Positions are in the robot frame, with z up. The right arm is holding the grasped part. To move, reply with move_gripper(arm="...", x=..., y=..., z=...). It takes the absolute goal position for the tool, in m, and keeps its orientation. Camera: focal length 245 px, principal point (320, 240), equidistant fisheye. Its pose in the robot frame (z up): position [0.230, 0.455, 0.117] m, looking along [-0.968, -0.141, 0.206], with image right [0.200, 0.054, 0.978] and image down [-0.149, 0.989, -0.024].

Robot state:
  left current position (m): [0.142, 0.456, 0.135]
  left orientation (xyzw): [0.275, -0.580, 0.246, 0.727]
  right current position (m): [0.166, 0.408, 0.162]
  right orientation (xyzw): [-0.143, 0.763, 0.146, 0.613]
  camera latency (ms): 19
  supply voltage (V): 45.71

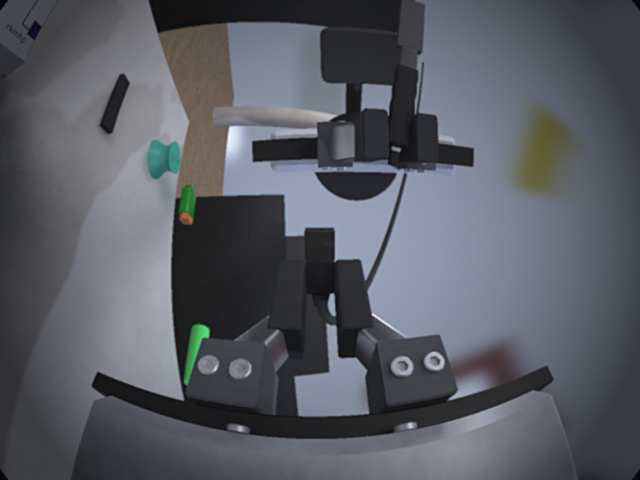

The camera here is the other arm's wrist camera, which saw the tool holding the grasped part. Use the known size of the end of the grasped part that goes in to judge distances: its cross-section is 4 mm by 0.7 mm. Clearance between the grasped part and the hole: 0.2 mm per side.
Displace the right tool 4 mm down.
move_gripper(arm="right", x=0.166, y=0.408, z=0.158)
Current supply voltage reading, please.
45.71 V
